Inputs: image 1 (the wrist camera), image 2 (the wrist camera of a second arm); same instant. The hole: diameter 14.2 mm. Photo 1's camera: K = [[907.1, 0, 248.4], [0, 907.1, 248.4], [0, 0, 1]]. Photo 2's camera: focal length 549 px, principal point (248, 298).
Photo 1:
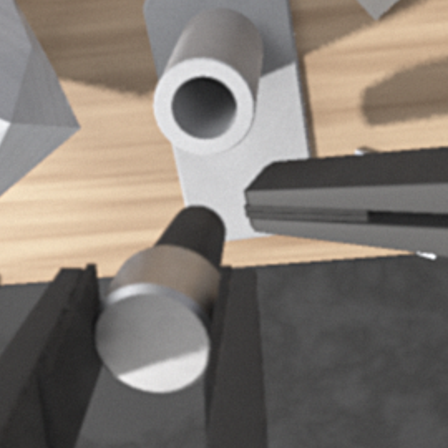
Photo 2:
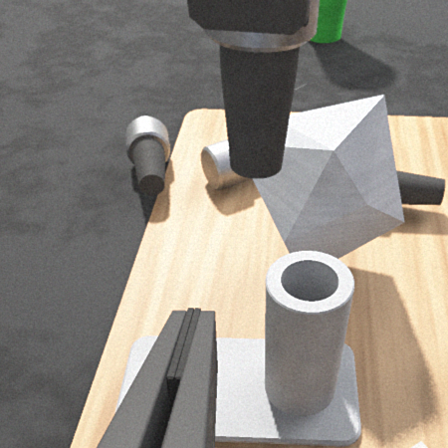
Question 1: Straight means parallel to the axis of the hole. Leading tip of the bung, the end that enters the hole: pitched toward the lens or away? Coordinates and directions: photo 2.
Toward the lens
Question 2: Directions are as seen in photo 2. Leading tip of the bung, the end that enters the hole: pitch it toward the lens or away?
Away
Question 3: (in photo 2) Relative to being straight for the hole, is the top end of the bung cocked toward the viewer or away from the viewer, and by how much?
Away from the viewer, 4°
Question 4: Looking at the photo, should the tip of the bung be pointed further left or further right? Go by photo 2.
It should be pointed further right.
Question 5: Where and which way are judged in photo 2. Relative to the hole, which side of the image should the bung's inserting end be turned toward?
Right
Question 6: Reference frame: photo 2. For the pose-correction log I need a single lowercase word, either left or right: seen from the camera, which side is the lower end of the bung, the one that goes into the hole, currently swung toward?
left
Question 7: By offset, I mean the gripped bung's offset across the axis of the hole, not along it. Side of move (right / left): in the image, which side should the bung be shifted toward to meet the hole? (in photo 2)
Right
